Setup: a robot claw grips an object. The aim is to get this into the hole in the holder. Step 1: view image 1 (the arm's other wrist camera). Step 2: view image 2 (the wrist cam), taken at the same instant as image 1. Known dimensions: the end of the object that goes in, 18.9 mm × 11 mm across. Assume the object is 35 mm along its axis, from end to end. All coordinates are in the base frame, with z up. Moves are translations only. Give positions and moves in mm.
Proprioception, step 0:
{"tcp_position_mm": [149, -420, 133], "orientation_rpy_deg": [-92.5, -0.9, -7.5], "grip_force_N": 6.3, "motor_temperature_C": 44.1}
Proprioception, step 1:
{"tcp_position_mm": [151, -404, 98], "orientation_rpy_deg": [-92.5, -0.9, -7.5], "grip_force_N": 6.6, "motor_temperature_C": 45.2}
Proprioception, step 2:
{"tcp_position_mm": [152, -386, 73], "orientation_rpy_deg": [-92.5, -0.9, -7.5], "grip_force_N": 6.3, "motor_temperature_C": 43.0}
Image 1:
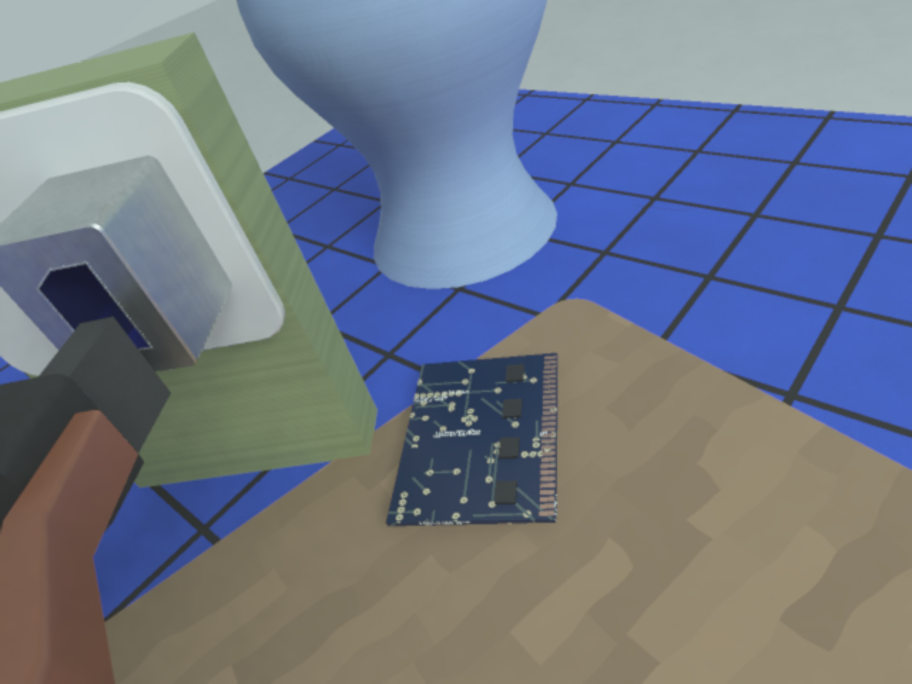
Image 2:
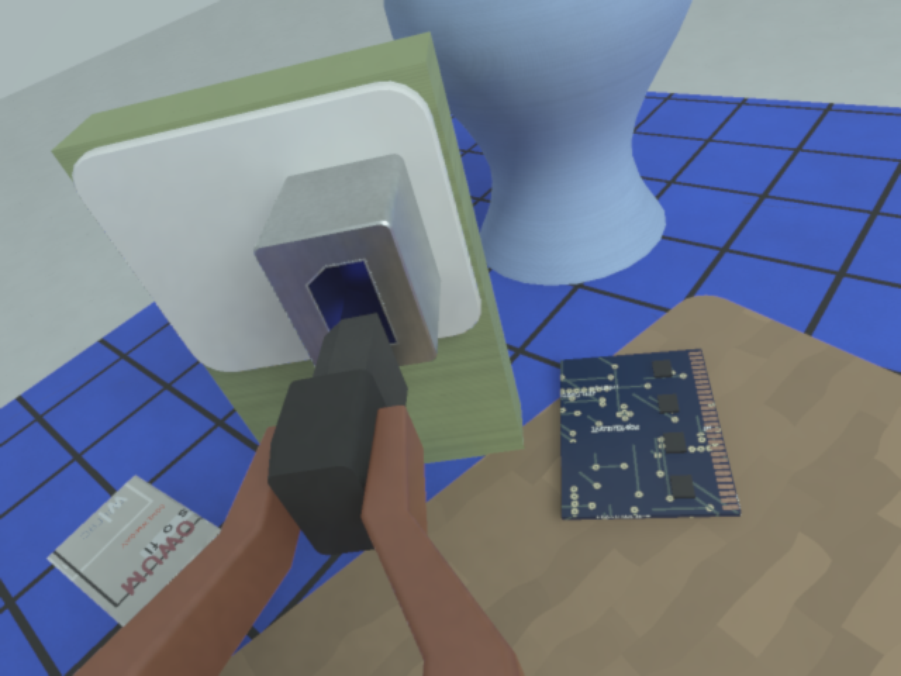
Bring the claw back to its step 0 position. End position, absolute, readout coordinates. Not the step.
[149, -420, 133]
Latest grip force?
6.3 N
